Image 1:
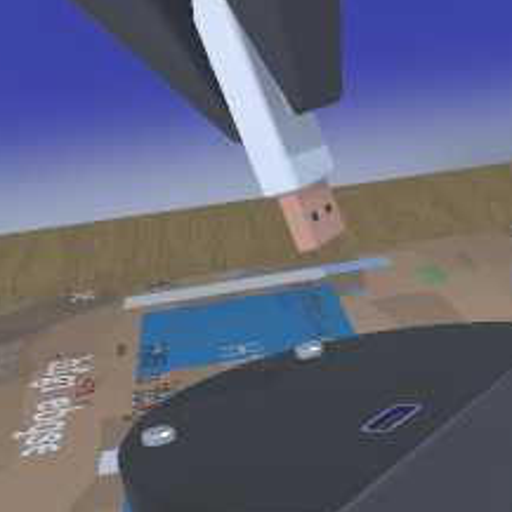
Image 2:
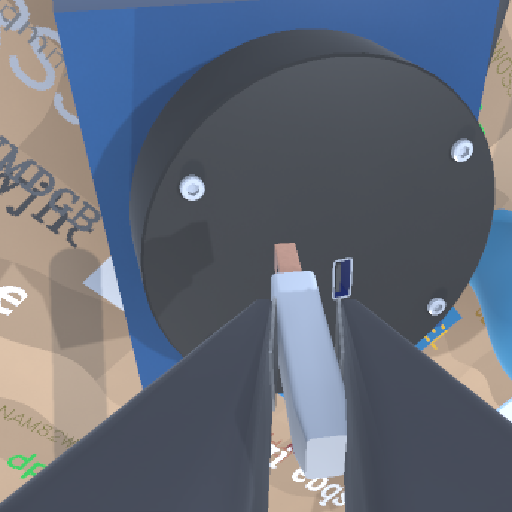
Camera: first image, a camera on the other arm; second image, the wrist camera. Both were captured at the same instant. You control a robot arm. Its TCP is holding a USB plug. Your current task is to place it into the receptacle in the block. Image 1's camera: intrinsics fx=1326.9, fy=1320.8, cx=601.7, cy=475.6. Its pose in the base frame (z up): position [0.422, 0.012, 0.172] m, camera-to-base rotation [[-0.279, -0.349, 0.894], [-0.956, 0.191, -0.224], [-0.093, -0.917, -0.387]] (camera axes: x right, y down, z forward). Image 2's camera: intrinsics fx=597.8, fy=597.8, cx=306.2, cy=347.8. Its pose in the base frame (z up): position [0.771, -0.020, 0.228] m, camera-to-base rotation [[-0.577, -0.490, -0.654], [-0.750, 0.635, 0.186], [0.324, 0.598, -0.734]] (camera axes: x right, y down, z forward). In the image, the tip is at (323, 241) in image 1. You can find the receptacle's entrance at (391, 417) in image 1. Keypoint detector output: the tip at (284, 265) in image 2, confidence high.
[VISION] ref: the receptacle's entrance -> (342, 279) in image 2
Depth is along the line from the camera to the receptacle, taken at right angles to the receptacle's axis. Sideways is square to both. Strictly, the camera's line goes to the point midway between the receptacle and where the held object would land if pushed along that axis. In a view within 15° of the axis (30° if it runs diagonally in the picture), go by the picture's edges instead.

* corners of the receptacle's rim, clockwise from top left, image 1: (363, 429), (396, 405), (418, 406), (386, 430)
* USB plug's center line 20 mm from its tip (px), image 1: (285, 145)
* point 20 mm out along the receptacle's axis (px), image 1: (374, 315)
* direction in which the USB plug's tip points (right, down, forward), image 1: [0.28, 0.88, 0.39]
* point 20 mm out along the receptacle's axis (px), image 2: (369, 316)
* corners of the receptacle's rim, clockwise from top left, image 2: (335, 262), (350, 259), (349, 294), (334, 297)
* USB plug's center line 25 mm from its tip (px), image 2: (301, 341)
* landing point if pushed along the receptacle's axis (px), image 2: (253, 212)
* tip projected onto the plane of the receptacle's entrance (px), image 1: (345, 369)

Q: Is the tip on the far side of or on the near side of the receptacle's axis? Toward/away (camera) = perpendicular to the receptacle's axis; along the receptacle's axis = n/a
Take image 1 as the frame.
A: far side

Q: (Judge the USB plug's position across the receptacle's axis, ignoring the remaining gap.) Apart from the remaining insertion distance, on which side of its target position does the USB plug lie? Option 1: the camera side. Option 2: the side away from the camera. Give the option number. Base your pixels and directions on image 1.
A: 2

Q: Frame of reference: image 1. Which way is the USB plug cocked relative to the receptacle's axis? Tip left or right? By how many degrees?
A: 11° right

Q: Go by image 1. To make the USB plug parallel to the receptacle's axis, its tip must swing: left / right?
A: left
